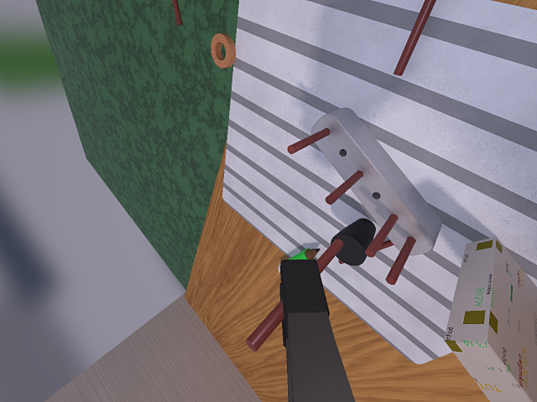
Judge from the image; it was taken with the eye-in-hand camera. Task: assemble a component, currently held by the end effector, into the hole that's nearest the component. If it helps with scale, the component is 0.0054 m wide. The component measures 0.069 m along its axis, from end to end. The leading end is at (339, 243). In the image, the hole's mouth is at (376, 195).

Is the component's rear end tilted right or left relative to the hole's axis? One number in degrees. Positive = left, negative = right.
0
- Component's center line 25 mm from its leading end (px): (315, 271)
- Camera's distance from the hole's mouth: 18.3 cm
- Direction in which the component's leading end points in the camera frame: [0.66, -0.42, 0.63]
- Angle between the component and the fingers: 42°
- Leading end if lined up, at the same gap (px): (338, 239)
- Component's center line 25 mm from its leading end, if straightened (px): (315, 271)
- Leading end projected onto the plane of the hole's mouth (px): (377, 198)
